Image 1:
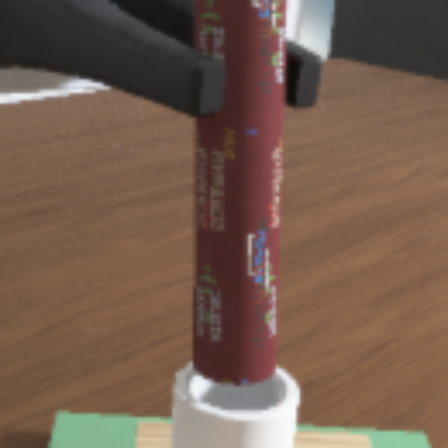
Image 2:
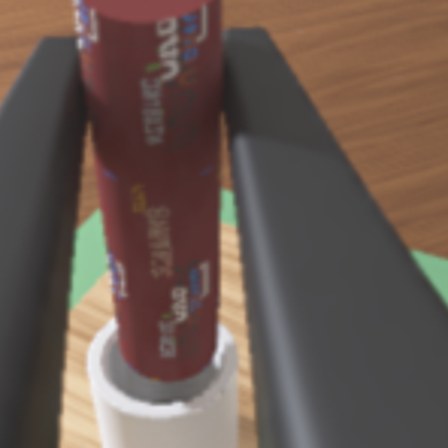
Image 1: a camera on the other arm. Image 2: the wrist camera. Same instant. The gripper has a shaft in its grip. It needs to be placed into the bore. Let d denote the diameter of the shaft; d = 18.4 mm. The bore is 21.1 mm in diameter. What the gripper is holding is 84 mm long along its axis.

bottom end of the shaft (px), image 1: (234, 367)
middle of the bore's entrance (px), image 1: (236, 384)
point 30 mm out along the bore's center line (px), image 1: (249, 263)
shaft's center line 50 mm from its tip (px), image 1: (238, 147)
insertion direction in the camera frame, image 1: [-0.07, 0.93, 0.35]
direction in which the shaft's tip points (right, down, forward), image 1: [0.00, 0.96, 0.27]
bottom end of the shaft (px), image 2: (169, 340)
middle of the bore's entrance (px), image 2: (162, 357)
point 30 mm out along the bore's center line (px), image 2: (153, 252)
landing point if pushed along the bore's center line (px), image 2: (170, 355)
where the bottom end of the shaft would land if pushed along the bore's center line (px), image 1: (232, 386)
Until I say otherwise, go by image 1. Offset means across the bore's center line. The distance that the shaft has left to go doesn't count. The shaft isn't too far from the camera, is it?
No, it isn't.
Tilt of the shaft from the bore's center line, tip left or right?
right
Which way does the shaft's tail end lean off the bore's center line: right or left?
left
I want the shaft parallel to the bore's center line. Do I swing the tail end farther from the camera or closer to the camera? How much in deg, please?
closer, 4°
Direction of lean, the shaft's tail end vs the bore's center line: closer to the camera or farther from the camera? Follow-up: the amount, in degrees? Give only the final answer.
farther, 4°
